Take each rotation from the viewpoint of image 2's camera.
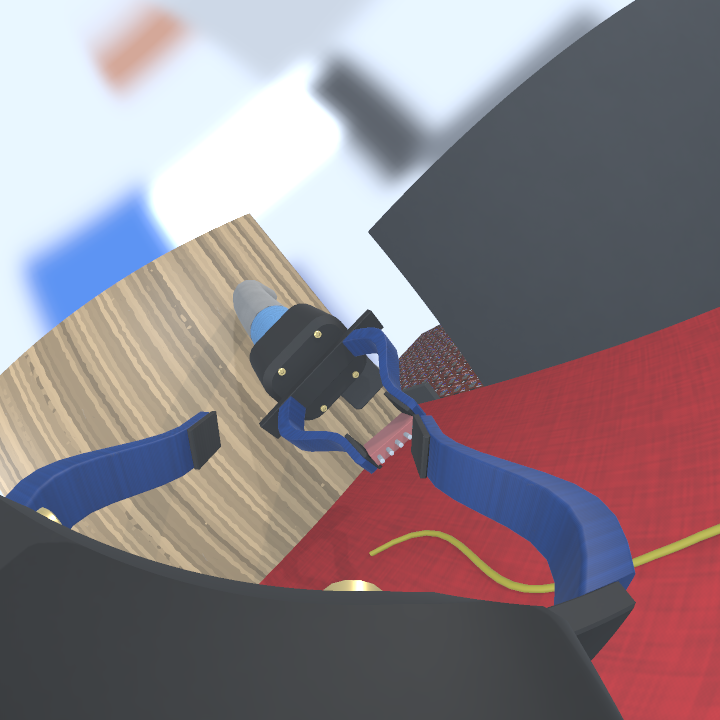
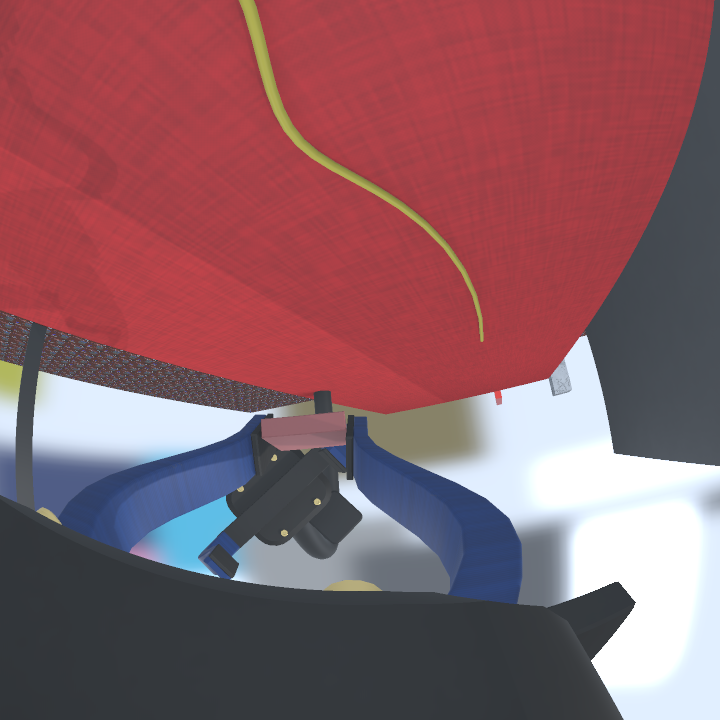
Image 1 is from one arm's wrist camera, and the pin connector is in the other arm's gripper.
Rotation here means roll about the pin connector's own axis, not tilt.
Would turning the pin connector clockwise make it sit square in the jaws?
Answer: yes

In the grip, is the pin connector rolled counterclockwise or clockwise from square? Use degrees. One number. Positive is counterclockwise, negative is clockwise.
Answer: 7
